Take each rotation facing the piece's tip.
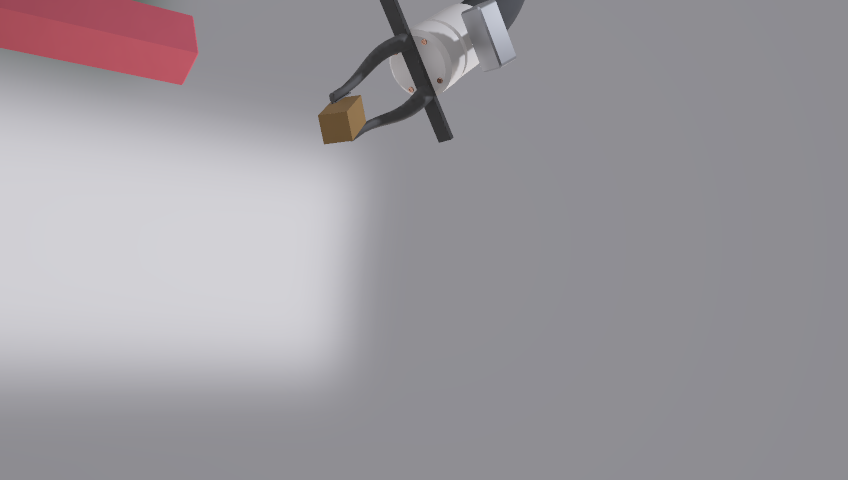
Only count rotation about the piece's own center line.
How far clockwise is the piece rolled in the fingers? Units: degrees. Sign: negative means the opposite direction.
+13
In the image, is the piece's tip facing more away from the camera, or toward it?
Toward
